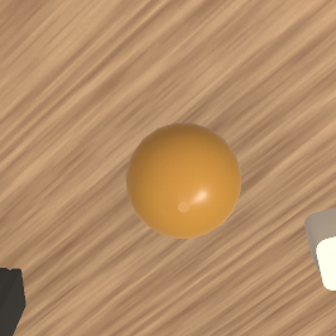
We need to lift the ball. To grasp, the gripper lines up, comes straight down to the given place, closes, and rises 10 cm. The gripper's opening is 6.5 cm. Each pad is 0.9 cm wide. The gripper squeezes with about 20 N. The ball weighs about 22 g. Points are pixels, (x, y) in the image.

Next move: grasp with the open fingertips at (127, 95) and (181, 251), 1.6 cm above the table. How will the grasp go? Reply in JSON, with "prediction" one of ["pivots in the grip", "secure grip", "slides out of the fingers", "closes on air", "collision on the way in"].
{"prediction": "secure grip"}
